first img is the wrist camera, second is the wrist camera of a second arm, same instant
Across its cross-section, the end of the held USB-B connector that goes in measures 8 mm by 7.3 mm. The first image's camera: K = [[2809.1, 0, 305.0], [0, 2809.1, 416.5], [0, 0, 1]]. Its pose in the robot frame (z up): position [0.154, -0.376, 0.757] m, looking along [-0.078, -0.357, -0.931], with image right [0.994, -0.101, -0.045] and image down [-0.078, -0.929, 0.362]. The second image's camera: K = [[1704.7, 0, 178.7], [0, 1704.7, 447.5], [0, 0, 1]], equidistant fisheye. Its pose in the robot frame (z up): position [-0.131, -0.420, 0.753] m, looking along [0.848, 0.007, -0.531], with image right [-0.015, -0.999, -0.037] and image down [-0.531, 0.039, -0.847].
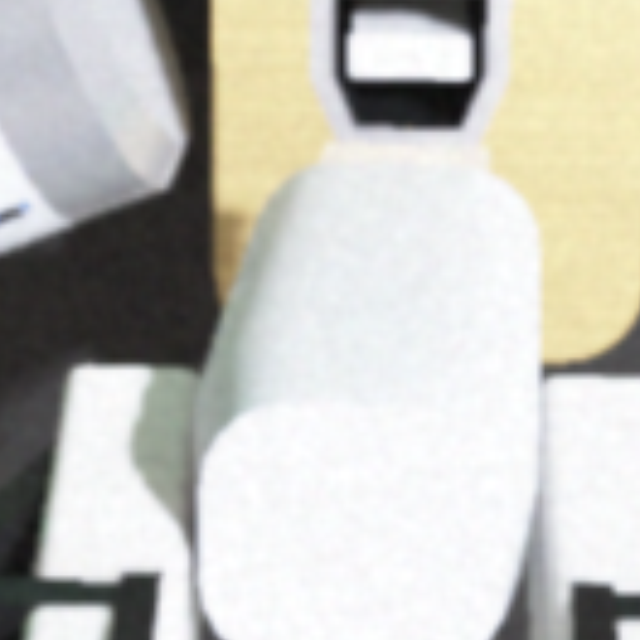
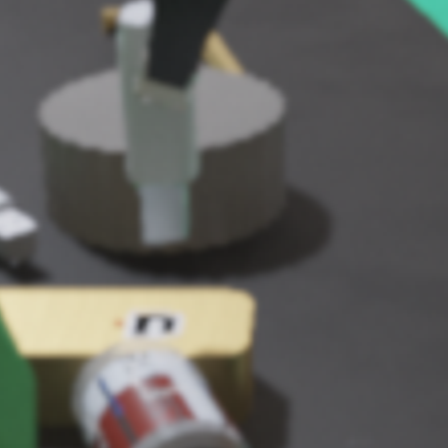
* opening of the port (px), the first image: (409, 60)
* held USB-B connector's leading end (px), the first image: (405, 215)
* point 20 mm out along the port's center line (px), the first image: (405, 160)
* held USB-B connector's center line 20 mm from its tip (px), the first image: (385, 344)
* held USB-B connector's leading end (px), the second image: (167, 232)
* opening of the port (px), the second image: (154, 324)
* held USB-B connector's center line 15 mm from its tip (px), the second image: (162, 156)
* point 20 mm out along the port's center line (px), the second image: (149, 226)
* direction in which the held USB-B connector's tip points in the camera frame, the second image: [0.06, 0.83, 0.56]
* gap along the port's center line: 19 mm
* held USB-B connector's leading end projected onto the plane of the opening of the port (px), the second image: (171, 324)
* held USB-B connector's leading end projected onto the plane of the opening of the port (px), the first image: (409, 115)
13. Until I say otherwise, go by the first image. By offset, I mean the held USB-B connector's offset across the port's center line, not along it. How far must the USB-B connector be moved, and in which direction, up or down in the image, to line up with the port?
3 mm up
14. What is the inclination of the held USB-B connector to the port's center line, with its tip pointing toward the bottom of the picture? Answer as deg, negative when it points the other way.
1.2
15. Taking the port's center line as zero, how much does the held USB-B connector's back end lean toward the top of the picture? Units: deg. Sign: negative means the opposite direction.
1.2
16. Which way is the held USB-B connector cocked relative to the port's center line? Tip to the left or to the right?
right
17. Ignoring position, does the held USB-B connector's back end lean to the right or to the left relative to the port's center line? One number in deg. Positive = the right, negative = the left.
-1.9
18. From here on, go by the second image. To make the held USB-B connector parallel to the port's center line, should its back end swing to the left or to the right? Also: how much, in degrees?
1.4° right
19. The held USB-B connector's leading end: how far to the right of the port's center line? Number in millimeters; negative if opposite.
3
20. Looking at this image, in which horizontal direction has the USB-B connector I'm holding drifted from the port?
To the right.
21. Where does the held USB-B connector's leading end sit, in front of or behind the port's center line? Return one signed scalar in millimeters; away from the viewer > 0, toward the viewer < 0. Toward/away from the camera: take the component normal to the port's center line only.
0
